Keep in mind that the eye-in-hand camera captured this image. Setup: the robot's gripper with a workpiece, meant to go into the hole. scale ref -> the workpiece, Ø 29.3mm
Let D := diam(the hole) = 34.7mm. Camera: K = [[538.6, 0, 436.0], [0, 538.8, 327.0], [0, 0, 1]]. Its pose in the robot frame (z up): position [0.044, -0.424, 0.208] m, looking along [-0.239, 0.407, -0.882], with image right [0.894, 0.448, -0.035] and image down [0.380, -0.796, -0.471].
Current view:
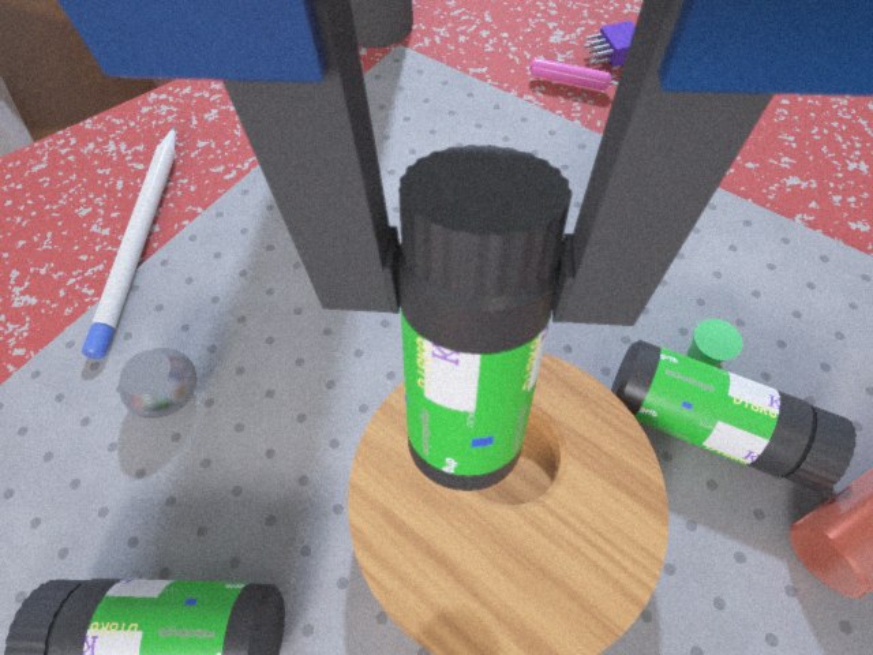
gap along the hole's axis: 42.5 mm

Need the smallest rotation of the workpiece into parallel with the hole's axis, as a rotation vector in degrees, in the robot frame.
[16, 5, 0]
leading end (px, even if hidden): (464, 443)

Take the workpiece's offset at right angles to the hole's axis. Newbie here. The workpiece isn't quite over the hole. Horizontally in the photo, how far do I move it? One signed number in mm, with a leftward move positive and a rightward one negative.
-16.0 mm

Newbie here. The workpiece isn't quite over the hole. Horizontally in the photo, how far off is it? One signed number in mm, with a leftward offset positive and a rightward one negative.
+16.0 mm
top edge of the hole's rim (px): (506, 402)
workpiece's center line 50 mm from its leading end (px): (475, 300)

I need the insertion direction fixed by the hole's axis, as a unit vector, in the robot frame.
[0.00, 0.00, -1.00]

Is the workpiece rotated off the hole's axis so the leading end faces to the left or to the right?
left

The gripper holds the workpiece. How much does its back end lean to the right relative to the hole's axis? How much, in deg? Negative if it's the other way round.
2
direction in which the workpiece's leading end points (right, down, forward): [-0.01, 0.71, 0.71]
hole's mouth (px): (509, 450)
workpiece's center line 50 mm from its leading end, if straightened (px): (467, 363)

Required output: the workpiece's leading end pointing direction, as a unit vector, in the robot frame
[0.09, -0.28, -0.96]

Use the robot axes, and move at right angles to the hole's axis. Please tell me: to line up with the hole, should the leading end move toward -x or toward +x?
+x

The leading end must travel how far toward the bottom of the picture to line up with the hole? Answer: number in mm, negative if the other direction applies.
-9.4

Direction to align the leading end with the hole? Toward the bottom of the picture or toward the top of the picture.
up

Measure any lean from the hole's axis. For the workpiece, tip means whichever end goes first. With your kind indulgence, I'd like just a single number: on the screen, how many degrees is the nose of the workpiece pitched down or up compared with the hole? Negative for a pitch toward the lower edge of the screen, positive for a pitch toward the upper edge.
-17°
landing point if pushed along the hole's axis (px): (462, 479)
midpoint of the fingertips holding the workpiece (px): (476, 297)

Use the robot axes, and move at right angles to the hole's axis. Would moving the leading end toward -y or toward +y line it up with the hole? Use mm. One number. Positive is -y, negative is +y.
-15.5

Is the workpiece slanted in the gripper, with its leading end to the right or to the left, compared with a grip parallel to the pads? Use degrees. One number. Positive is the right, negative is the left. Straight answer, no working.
-1
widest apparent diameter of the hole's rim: 105 px
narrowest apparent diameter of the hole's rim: 99 px
